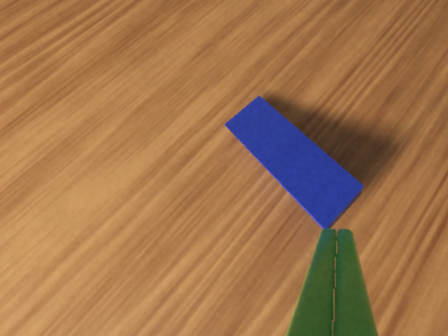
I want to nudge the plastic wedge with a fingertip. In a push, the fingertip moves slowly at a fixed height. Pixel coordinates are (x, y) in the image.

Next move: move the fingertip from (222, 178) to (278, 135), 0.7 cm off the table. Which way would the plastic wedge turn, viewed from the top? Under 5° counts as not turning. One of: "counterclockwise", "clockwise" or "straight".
clockwise
